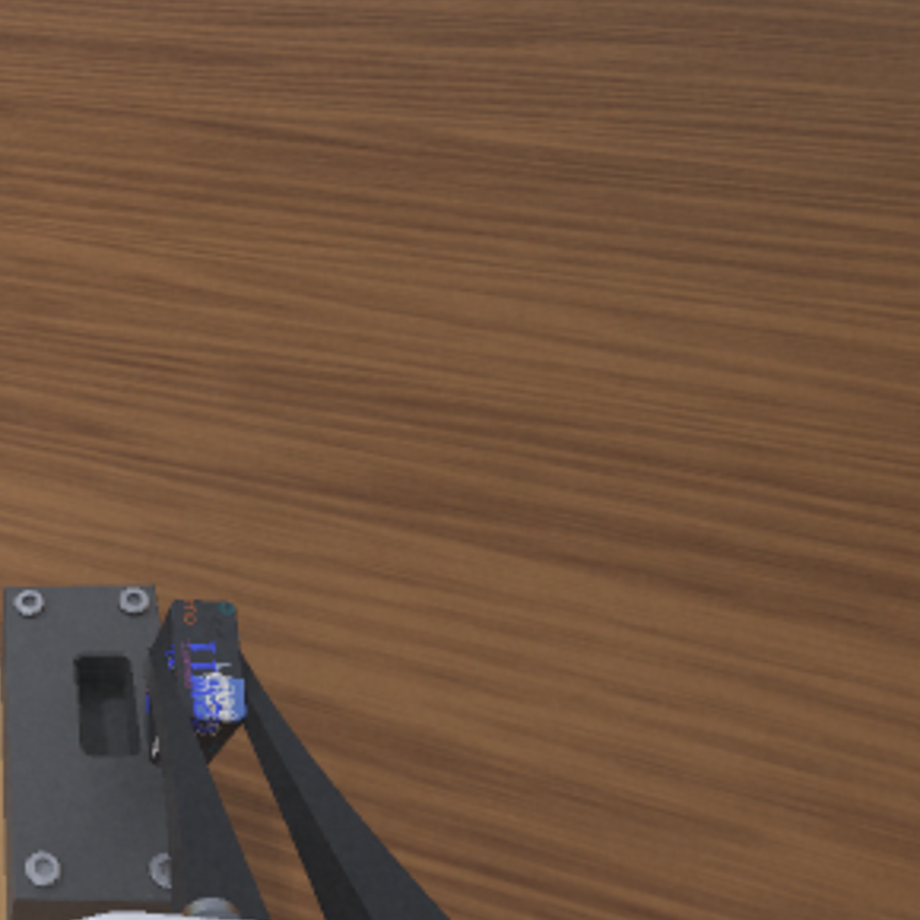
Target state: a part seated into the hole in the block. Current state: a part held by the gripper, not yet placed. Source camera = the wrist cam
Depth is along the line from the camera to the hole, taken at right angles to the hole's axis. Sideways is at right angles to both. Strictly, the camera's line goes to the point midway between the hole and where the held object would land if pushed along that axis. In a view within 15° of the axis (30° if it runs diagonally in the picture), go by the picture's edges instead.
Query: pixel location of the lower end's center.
[175, 712]

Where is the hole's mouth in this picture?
[108, 702]

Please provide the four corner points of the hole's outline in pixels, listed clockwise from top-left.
[76, 655], [131, 654], [143, 754], [84, 754]

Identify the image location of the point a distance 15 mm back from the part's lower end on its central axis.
[196, 677]

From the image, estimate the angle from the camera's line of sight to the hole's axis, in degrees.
28 deg

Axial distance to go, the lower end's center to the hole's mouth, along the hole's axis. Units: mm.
11 mm

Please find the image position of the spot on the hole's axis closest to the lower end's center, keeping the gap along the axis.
[116, 677]

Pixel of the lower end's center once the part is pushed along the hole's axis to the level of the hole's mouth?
[163, 735]

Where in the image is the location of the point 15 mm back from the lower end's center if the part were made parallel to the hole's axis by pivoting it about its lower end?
[193, 673]

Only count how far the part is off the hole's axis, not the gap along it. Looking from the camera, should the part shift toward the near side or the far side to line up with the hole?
Far side

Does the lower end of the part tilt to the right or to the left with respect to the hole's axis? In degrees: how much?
Left, 2 deg

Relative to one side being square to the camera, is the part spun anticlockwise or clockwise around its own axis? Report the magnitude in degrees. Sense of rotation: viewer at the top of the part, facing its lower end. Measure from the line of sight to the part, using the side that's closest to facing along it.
Anticlockwise, 30 deg

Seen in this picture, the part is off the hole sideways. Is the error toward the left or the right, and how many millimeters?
Toward the right, 12 mm

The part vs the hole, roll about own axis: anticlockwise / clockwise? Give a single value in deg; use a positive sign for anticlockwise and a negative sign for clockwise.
-3

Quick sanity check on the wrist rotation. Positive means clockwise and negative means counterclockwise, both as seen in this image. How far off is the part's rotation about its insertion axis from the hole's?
3°

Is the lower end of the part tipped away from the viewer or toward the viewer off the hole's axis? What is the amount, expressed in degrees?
Away, 2 deg

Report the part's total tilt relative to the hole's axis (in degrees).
3 deg
